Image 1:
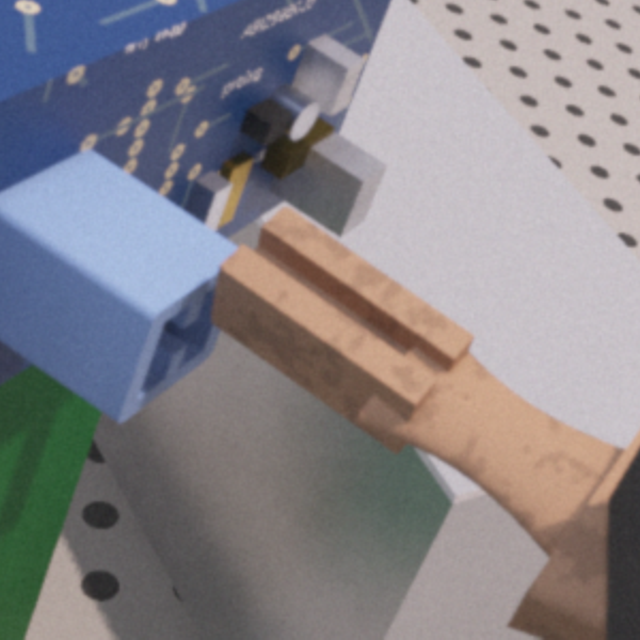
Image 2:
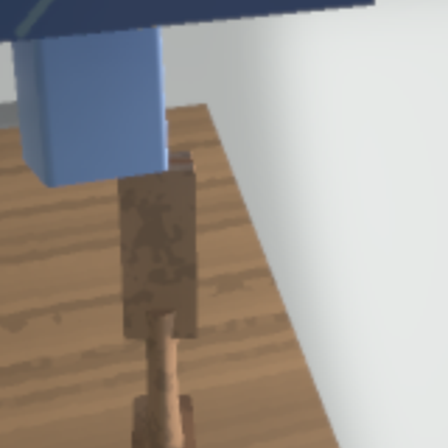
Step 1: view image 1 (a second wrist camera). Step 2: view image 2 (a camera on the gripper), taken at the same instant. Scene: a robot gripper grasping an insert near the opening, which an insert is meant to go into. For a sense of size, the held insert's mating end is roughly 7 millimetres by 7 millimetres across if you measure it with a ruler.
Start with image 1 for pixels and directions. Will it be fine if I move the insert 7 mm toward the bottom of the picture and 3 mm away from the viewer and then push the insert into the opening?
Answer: Not yet. Roll the insert 18° clockwise, as seen from its rear end. Then make that move, and push it straight in.
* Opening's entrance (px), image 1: (185, 337)
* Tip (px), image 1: (246, 262)
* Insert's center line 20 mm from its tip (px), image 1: (478, 425)
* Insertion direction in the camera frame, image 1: [-0.84, -0.52, 0.14]
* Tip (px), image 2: (156, 161)
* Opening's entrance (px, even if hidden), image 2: (93, 163)
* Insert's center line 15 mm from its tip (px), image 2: (160, 310)
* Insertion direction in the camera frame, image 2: [-0.05, -0.94, -0.33]
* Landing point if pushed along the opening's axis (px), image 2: (155, 147)
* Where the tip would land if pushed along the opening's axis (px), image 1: (232, 253)
